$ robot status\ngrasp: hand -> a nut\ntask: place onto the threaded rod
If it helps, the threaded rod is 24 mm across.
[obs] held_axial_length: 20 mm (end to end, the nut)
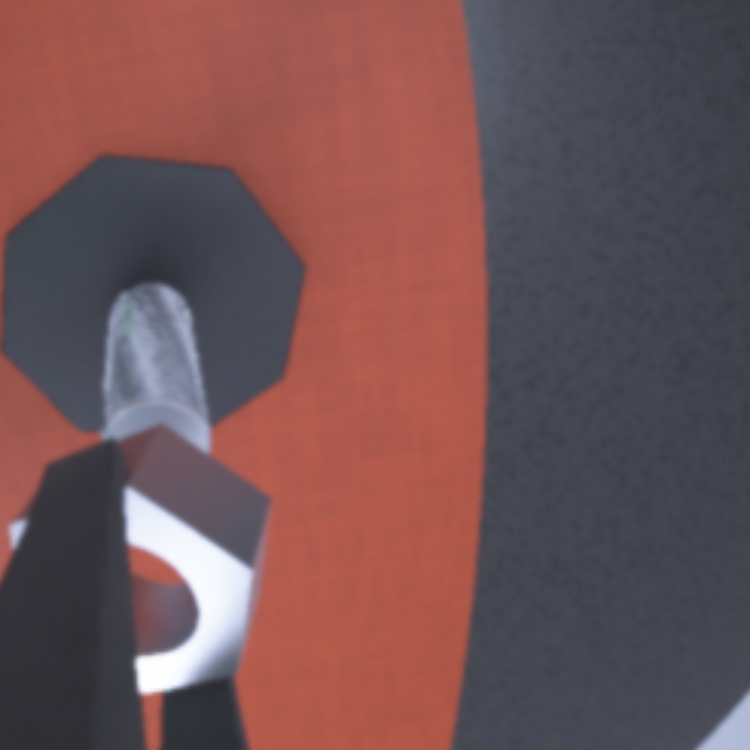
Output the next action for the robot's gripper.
Tilt the nut's rear end 17° right, pivoting on its leading end. Then guide it straight on.
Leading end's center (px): (160, 530)
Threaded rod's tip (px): (156, 449)
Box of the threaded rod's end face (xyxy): [105, 404, 207, 491]
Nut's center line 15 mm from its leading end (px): (136, 581)
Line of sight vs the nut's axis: 39°
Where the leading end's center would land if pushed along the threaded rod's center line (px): (156, 449)
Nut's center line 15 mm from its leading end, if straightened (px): (162, 584)
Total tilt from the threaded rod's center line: 17°
